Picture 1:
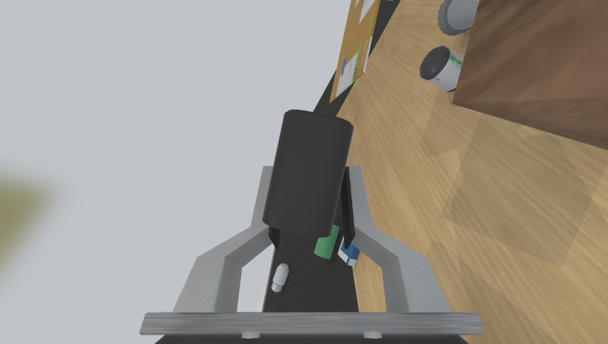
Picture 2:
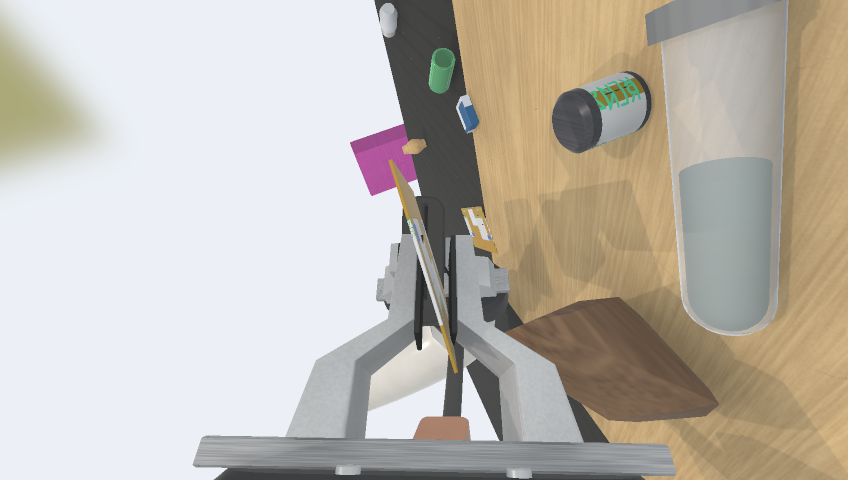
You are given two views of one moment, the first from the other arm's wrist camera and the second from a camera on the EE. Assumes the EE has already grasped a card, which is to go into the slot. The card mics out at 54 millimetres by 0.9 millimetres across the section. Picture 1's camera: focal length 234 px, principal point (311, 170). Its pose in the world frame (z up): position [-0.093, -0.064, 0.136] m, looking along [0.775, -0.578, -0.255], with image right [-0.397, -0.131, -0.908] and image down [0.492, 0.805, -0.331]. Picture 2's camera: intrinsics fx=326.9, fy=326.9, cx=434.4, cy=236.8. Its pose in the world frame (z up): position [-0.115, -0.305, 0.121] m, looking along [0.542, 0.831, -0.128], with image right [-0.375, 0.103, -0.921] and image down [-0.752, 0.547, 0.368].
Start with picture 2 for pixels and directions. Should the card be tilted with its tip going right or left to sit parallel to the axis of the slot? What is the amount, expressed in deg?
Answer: 0.0°

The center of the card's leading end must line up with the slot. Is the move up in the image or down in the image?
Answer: down

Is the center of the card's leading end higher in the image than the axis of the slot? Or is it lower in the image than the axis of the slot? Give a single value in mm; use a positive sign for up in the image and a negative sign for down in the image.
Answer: 6.7

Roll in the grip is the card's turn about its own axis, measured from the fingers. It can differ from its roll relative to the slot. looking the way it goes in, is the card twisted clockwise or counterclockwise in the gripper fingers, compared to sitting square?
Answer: counterclockwise

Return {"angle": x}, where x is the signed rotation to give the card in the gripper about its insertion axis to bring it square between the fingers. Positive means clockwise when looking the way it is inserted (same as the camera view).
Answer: {"angle": 17.8}

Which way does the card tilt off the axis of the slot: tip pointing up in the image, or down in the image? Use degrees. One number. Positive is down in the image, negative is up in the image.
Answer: 0.0

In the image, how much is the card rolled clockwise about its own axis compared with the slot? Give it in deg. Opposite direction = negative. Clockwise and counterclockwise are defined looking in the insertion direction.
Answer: -17.7
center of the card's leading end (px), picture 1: (343, 91)
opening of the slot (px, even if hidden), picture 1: (328, 133)
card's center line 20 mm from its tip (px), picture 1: (351, 52)
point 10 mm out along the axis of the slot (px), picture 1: (332, 113)
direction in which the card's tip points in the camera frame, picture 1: [-0.21, 0.98, 0.02]
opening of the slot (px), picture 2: (424, 251)
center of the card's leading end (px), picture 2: (428, 243)
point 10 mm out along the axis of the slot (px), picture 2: (424, 253)
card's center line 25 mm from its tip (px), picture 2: (427, 247)
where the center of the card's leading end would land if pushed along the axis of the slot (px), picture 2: (428, 240)
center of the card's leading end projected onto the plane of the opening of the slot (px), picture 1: (333, 136)
